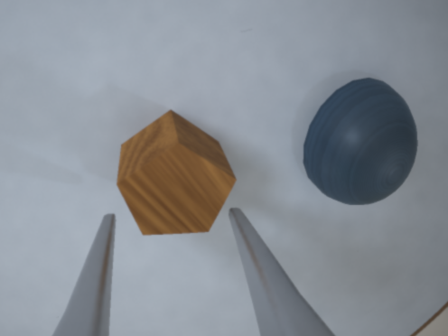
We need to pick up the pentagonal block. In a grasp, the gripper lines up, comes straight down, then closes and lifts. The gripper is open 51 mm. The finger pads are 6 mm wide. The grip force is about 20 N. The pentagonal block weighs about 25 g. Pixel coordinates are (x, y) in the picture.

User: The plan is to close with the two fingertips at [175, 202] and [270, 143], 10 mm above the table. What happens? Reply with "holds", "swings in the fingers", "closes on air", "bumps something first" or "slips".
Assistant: bumps something first
